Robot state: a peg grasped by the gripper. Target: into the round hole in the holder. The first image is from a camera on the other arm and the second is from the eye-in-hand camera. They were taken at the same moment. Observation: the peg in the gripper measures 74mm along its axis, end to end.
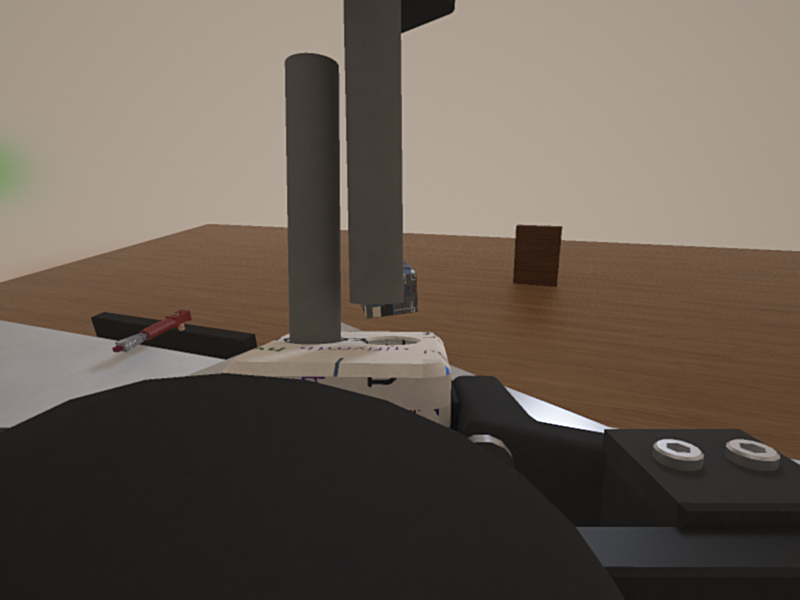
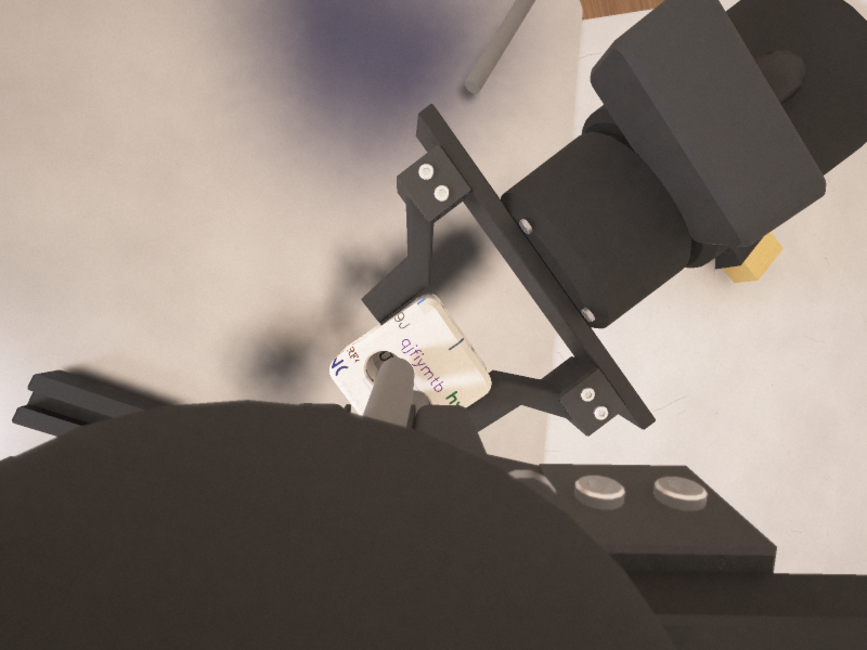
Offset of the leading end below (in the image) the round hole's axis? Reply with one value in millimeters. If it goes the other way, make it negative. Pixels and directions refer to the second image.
-0.3
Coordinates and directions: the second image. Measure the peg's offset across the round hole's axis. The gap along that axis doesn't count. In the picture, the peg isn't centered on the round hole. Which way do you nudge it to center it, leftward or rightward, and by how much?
Leftward, 4.7 mm
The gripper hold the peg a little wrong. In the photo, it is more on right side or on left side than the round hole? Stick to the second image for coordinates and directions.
Right side
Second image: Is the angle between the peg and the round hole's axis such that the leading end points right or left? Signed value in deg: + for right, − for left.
-1.4
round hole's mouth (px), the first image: (390, 340)
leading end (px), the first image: (376, 302)
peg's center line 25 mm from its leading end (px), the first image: (374, 174)
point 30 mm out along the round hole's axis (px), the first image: (390, 195)
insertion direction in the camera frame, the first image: [0.00, 1.00, 0.08]
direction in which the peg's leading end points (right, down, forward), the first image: [0.01, 0.99, 0.10]
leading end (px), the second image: (396, 374)
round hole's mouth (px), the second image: (383, 369)
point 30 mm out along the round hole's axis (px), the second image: (372, 396)
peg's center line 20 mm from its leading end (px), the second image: (392, 393)
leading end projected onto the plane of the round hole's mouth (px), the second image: (398, 368)
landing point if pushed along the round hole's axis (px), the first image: (376, 343)
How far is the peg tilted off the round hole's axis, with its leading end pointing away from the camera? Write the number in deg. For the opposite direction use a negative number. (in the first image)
1.2
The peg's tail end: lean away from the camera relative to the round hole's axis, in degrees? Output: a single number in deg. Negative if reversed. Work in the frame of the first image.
-1.2
